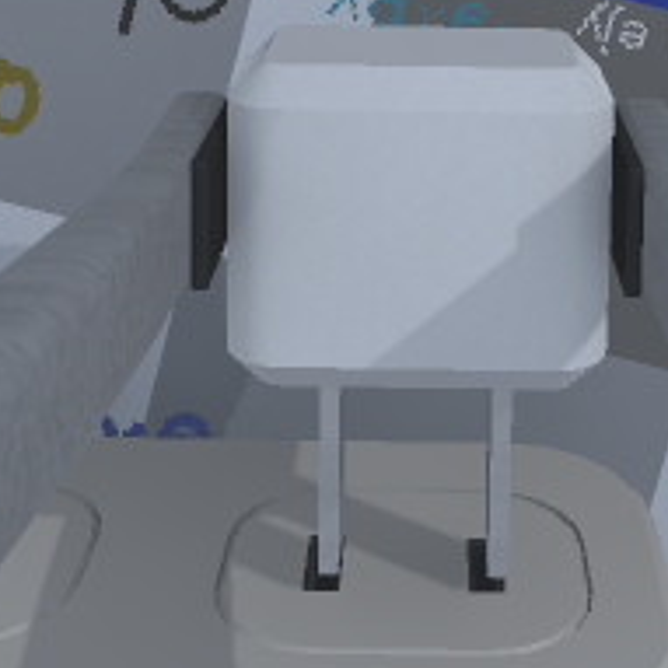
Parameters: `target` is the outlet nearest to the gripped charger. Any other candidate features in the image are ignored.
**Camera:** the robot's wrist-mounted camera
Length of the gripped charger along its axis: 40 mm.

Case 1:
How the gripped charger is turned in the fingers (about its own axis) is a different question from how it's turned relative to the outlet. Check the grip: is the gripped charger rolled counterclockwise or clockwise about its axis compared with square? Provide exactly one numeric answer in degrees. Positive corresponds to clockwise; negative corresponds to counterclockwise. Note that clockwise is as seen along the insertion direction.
0

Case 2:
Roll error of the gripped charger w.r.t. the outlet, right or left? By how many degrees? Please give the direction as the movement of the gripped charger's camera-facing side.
0°

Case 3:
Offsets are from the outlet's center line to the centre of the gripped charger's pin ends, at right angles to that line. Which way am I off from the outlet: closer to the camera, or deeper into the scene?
Closer to the camera.

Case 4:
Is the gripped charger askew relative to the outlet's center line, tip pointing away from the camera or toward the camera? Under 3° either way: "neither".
neither

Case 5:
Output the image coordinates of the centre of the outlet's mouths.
[405, 563]

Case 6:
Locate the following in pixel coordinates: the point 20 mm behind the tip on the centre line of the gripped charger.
[417, 307]

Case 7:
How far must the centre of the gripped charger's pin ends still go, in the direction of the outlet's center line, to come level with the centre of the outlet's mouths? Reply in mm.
2 mm

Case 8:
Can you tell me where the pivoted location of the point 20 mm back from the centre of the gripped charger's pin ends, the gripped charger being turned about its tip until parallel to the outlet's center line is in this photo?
[417, 307]

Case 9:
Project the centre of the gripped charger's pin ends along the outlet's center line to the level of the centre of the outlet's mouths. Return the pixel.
[413, 578]

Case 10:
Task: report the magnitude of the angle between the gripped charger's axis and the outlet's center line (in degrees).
0°
